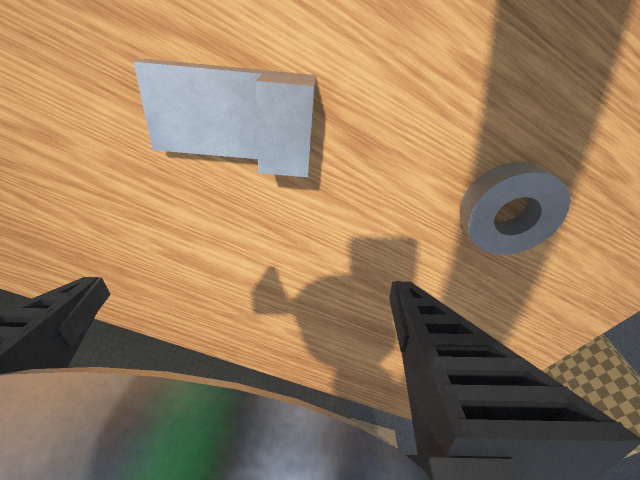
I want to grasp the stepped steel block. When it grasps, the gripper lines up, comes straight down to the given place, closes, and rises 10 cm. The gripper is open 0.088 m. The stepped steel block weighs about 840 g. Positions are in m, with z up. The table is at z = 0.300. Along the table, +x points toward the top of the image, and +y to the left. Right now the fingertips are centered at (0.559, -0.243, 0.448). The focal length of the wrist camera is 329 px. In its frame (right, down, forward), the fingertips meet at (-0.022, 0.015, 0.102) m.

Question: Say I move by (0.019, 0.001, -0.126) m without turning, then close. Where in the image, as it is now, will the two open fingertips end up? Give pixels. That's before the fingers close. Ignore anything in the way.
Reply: (210, 114) and (359, 115)

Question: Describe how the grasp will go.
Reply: It's held firmly, and lifts cleanly.

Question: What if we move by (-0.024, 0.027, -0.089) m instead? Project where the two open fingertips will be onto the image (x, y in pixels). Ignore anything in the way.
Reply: (159, 209) and (313, 211)

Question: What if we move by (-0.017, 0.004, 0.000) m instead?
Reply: (115, 322) and (373, 326)

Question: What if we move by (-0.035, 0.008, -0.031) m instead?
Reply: (155, 295) and (351, 298)
